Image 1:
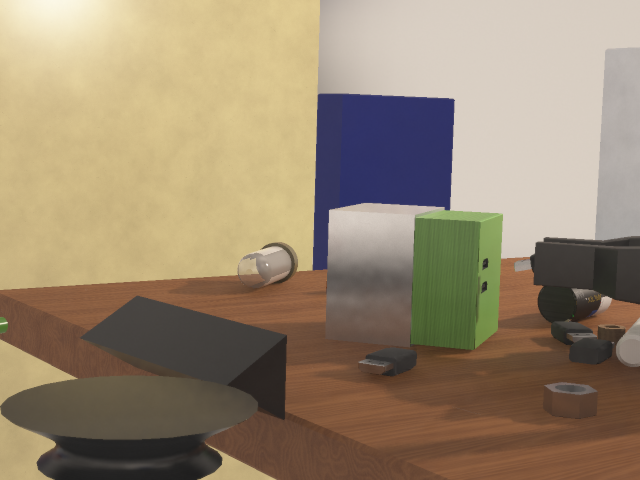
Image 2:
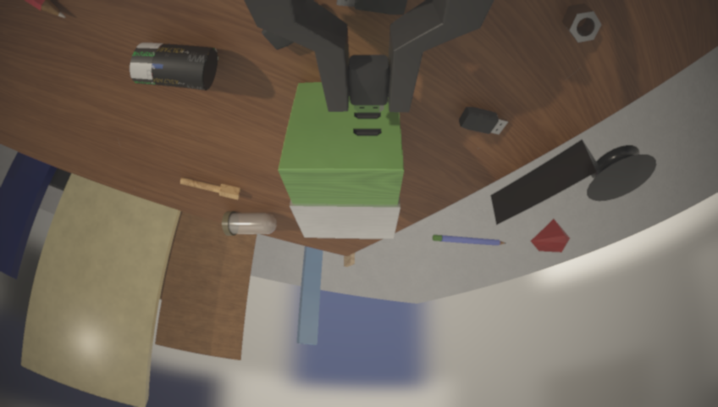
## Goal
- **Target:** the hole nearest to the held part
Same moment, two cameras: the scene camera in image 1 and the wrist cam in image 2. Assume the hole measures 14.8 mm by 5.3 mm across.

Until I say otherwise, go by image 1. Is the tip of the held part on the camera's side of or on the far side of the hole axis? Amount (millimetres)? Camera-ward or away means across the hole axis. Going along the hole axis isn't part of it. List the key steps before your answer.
Image 1: tip at (516, 266), hole at (485, 263)
Image 2: tip at (368, 108), hole at (367, 132)
Let g be the gap along the axis, d the offset away from image 1's camera, and s the offset downward in image 1
s ≈ 0.0 mm
In image 1 it looks 16.1 mm out along the axis: 0.98 g + 0.2 d = 16.1
In image 2 it looks 0.7 mm across the axis (right is positive): -0.99 d + 0.13 s = 0.7
Solving: g = 16.6 mm, d = -0.7 mm
So: camera's side, 0.7 mm
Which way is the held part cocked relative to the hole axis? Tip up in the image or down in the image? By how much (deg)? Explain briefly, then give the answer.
Tip at (516, 266)
10 mm back along its center line: (535, 262)
If it were straight, that would be at (535, 267)
The difference has a component of 4.5 px up in the image
At about 1.93 px/mm, that's 4.5 / 1.93 = 2.3 mm
Its tail end leans asin(2.3 / 10) = 13° that way, so its tip points down in the image
So: down, 13°
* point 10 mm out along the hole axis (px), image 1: (504, 265)
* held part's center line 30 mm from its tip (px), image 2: (368, 67)
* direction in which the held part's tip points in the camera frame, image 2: [0.03, 0.26, 0.96]
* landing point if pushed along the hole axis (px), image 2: (368, 132)
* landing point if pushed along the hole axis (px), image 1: (485, 263)
